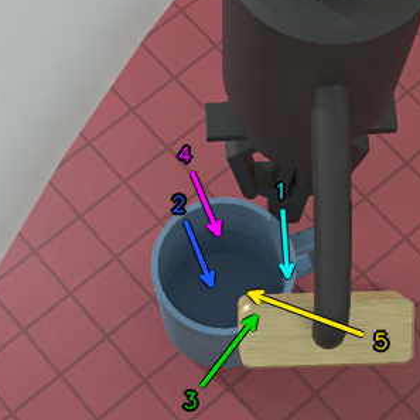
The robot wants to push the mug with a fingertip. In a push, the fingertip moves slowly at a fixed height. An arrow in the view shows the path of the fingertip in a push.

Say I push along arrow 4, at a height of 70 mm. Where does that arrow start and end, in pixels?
From (192, 173) to (218, 234)

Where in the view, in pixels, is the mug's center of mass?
(232, 287)

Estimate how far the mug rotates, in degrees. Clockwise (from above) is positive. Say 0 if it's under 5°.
0
